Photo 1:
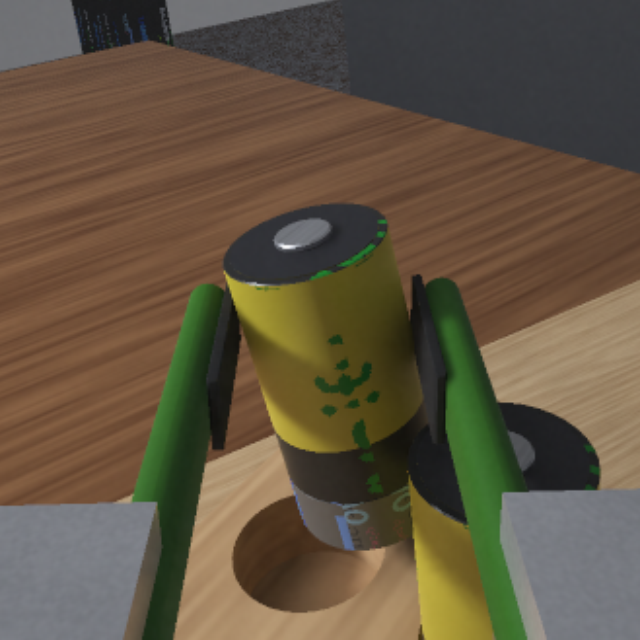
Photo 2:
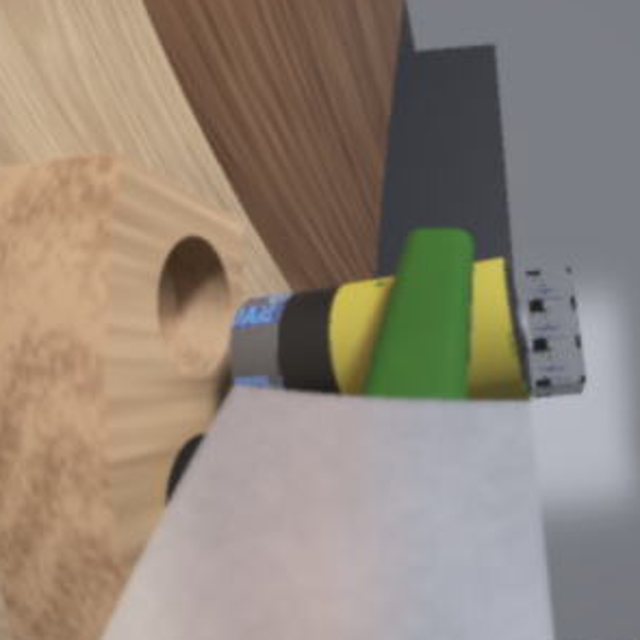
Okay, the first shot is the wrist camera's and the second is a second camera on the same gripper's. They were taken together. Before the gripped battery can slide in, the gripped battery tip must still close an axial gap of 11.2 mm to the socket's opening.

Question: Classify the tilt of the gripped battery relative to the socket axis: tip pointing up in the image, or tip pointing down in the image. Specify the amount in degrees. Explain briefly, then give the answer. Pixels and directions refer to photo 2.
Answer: Tip at [264, 362]
50 mm back along its center line: [520, 329]
If it were straight, that would be at [524, 356]
The difference has a component of 28.1 px up in the image
At about 5.54 px/mm, that's 28.1 / 5.54 = 5.1 mm
Its back end leans asin(5.1 / 50) = 6° that way, so its tip points down in the image
Answer: 6° down
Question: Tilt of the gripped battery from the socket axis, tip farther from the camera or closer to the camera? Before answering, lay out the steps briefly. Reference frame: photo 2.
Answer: If it were straight, the gripped battery would be seen about 64° from end-on
It's seen about 60° from end-on
Its back end leans 64 - 60 = 4° closer to the camera, so its tip points farther from the camera
Answer: farther
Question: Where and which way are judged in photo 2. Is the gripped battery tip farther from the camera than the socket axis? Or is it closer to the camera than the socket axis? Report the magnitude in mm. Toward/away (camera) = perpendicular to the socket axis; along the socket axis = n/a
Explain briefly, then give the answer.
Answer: Photo 2: tip at [264, 362], socket at [198, 306]
Photo 1: tip at [373, 492], socket at [308, 547]
Let g be the gap along the axis, d the offset away from photo 2's camera, and s the offset downward in photo 2
s ≈ 10.6 mm
In photo 2 it looks 12.8 mm out along the axis: 0.85 g + 0.53 d - 0.03 s = 12.8
In photo 1 it looks 12.5 mm across the axis (right is positive): 0.66 d + 0.75 s = 12.5
Solving: g = 11.1 mm, d = 6.9 mm
Answer: 6.9 mm farther
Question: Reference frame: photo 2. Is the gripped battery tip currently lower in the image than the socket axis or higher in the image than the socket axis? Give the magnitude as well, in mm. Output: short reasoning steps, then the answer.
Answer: Tip at [264, 362], socket at [198, 306]
Gap along the axis ≈ 11.2 mm
Pushed straight in, it lands at [216, 360]
Its miss has a component of 53.3 px down in the image
Scale that way ≈ 5.04 px/mm
Offset = 53.3 / 5.04 = 10.6 mm
Answer: 10.6 mm lower
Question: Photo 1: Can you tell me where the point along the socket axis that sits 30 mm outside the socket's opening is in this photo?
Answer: [288, 408]
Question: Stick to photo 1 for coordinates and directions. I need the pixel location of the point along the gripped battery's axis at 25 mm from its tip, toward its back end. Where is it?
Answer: [340, 373]
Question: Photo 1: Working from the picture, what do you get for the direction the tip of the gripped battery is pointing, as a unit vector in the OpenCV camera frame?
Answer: [0.23, 0.91, 0.35]
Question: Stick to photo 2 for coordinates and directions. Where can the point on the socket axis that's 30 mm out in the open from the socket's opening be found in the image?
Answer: [342, 306]
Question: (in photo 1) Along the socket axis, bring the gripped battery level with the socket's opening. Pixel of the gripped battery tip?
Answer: [378, 542]
